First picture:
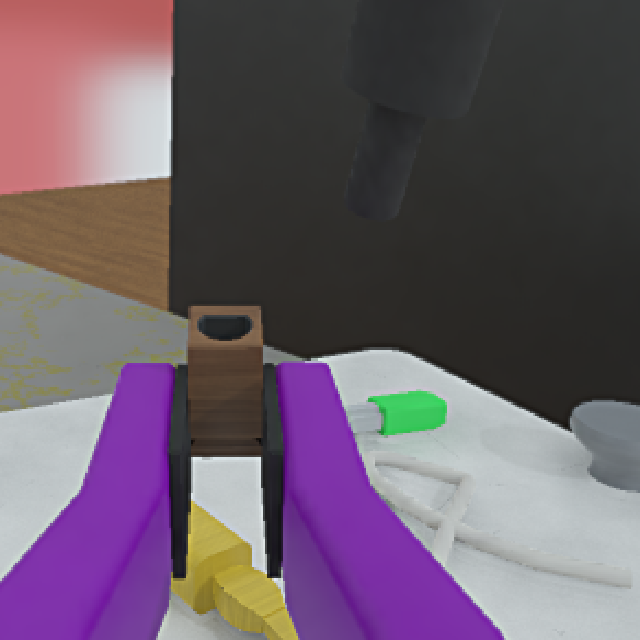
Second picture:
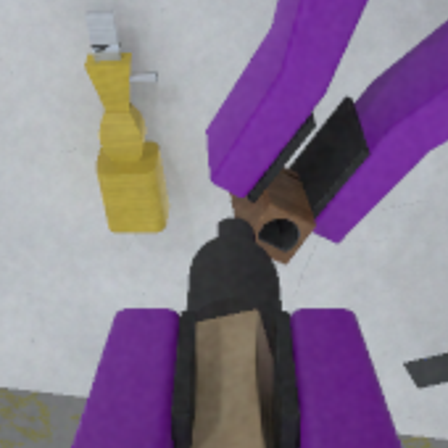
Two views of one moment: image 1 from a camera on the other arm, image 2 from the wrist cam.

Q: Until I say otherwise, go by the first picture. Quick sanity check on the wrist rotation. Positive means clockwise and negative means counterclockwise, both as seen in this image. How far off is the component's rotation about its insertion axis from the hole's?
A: 44°
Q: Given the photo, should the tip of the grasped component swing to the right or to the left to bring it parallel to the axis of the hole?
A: Right
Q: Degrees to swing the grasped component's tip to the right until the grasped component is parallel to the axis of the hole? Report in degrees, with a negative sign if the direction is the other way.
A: 10
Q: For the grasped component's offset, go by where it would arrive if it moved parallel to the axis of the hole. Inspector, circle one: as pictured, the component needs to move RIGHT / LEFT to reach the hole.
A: Left
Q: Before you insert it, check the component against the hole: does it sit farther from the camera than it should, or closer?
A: Closer
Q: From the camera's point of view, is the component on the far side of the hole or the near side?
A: The near side
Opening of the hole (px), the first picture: [225, 324]
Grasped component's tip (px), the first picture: [370, 207]
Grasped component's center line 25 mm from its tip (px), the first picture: [419, 32]
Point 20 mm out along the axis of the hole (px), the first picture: [224, 212]
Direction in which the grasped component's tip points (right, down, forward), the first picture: [-0.16, 0.87, 0.46]
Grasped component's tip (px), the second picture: [233, 235]
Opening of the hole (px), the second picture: [279, 236]
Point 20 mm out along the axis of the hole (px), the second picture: [296, 294]
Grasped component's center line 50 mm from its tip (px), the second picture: [235, 403]
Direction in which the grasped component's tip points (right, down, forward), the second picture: [0.05, -0.34, 0.94]
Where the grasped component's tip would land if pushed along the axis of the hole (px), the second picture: [218, 167]
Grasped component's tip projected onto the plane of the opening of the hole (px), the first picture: [359, 354]
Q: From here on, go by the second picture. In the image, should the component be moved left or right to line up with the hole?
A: Right
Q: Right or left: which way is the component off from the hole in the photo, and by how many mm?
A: Left, 8.5 mm
